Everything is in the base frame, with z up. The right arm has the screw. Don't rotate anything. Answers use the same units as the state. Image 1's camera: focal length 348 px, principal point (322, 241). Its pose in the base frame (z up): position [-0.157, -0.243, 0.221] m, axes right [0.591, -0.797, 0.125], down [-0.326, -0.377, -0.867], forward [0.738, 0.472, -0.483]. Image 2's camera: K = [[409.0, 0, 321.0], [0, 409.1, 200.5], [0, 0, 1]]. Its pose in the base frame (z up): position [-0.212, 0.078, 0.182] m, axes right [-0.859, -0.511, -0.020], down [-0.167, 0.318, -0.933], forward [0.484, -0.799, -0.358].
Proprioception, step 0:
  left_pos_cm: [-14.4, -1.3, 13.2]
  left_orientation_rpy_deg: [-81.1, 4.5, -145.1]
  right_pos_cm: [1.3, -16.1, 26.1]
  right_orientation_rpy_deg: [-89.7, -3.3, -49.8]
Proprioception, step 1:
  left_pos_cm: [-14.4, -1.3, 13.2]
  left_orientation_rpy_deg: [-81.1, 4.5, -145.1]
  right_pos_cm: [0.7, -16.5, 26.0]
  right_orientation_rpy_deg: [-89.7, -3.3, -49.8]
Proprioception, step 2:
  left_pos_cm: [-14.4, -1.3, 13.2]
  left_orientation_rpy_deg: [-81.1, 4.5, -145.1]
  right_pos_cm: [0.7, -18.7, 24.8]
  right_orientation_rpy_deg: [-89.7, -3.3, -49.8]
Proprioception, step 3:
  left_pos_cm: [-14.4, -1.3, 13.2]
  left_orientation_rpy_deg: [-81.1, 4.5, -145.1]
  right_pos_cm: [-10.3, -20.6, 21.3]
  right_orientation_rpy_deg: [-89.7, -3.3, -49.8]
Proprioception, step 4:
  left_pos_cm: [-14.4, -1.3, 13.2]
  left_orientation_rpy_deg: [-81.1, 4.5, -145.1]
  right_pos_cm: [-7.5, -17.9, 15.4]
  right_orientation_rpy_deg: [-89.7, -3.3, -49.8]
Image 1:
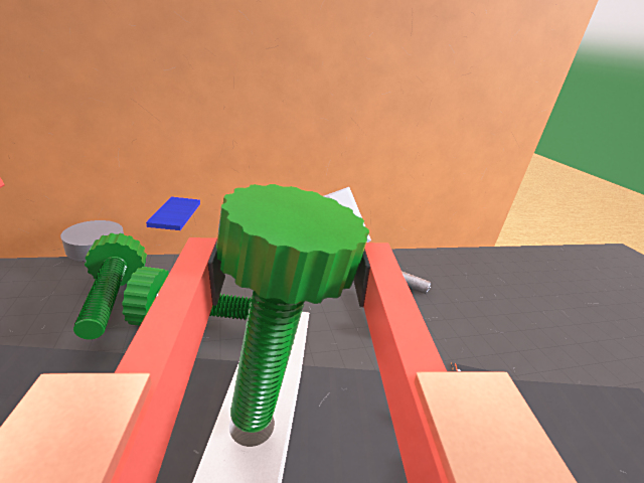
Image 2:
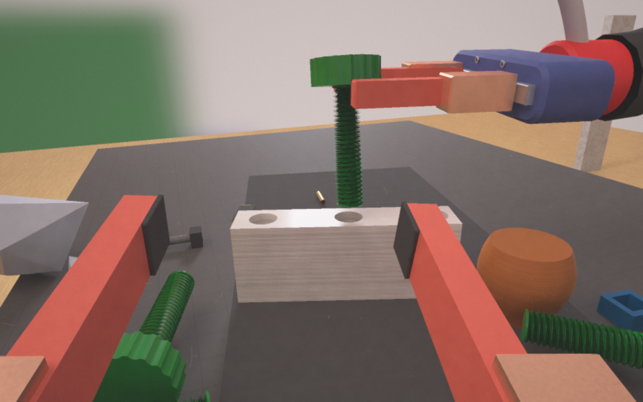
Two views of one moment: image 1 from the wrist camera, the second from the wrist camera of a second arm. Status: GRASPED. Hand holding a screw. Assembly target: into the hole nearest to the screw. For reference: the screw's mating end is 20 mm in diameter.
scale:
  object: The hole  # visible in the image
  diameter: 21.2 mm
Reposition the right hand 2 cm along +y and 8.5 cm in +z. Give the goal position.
[-7.5, -15.9, 23.9]
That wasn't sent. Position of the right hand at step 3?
[-10.3, -20.6, 21.3]
